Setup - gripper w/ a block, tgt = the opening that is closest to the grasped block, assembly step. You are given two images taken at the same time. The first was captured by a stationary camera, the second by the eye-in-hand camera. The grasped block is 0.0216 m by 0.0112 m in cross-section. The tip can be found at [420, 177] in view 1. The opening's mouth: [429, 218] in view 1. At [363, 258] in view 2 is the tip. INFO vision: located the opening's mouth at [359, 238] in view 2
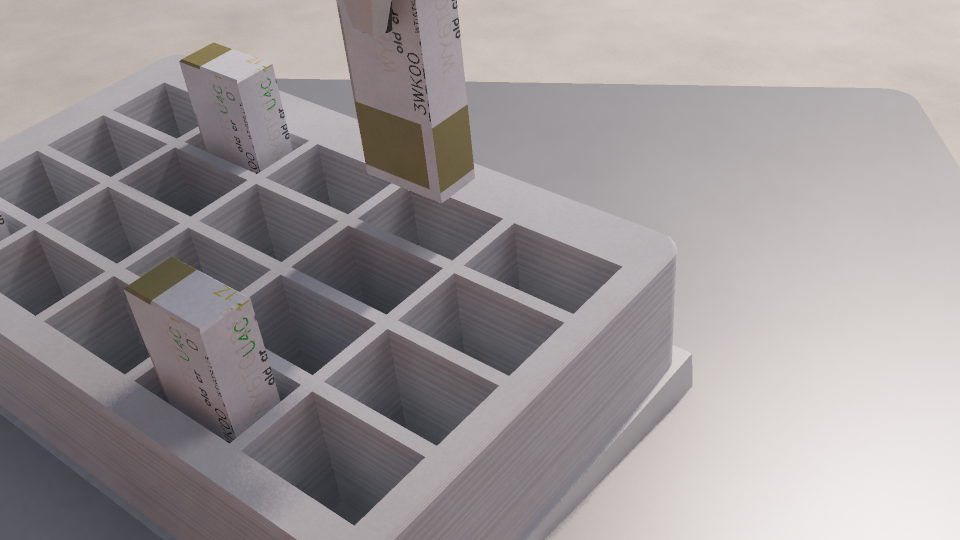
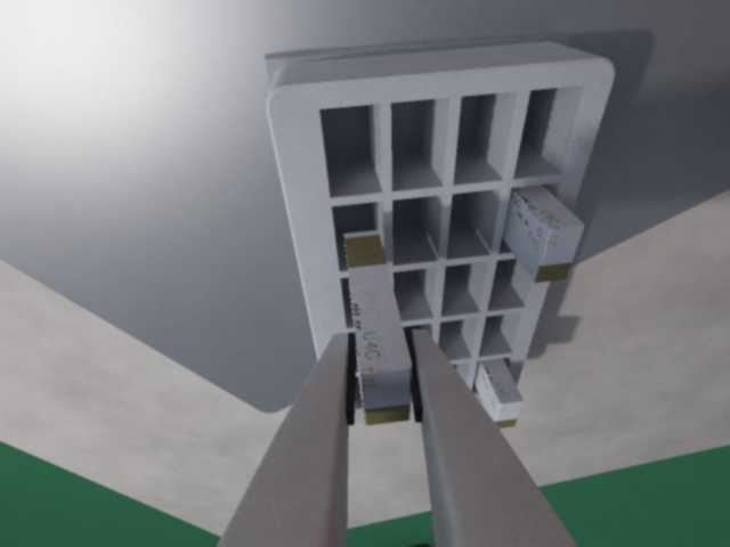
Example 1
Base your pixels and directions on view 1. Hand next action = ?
It's lined up and straight, so slide it straight in.
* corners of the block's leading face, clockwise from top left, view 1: [371, 175], [401, 154], [471, 180], [441, 203]
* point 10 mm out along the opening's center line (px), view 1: [424, 181]
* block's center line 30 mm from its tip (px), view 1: [403, 52]
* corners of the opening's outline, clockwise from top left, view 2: [331, 206], [383, 201], [385, 266], [339, 272]
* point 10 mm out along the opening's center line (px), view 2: [362, 254]
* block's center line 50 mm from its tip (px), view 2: [384, 381]
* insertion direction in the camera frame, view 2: [-0.11, -0.62, 0.78]
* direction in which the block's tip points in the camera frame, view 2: [-0.10, -0.62, 0.78]
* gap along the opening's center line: 10.6 mm
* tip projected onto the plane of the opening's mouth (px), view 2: [360, 240]
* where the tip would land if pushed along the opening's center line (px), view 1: [426, 217]
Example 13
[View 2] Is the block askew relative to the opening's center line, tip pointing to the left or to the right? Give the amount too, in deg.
0 degrees
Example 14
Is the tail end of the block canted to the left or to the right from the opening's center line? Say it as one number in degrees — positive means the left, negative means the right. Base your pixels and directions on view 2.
0
